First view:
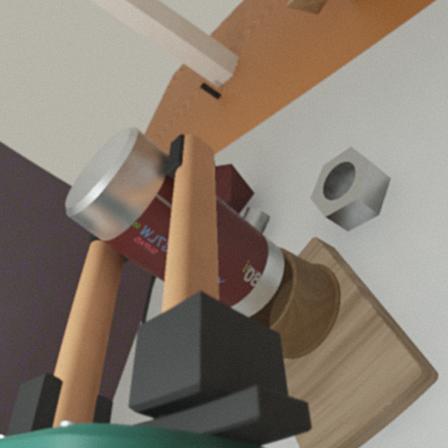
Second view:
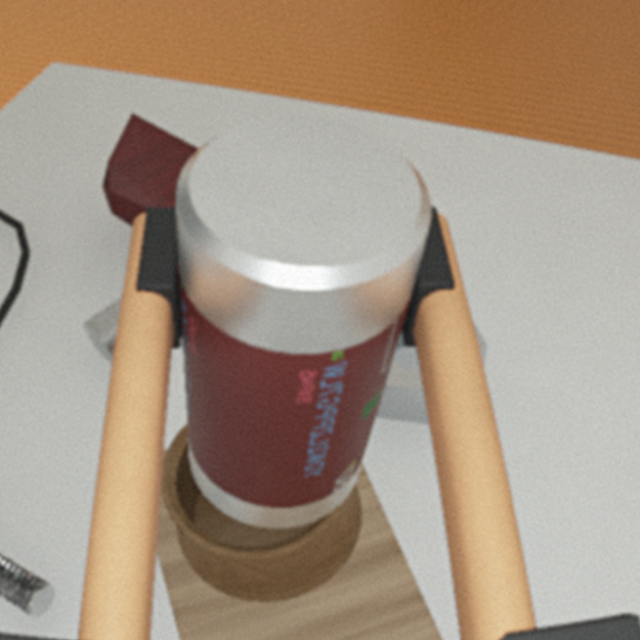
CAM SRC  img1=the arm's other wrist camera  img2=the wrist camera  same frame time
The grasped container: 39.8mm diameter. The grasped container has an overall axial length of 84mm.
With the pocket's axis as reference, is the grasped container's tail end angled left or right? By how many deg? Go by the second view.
Right, 10 degrees
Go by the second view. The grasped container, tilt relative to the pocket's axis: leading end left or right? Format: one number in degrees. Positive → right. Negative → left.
-10
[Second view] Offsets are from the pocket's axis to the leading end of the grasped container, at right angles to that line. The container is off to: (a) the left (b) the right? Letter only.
b
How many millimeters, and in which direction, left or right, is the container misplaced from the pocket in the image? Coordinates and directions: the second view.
5.6 mm, right
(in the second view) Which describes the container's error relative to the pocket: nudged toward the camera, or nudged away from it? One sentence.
It's nudged toward the camera.
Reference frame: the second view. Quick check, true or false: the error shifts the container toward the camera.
True
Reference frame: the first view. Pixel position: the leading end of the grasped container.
(249, 281)
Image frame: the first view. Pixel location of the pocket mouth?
(258, 292)
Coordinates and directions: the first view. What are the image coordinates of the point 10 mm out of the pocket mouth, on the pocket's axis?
(242, 285)
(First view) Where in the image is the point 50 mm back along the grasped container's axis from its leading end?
(166, 221)
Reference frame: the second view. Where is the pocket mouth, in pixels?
(254, 469)
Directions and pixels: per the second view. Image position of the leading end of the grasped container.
(275, 455)
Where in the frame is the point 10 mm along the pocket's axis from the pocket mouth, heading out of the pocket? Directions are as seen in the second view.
(249, 450)
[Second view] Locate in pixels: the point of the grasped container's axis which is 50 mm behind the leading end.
(290, 323)
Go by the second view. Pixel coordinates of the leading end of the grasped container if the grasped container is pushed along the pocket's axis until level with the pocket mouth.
(280, 476)
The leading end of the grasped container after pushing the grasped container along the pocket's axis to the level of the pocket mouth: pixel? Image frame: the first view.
(268, 289)
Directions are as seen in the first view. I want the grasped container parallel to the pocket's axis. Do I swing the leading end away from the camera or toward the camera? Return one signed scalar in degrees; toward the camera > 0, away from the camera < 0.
7
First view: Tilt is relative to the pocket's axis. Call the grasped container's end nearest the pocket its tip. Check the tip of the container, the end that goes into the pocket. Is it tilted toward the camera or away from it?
Away from it
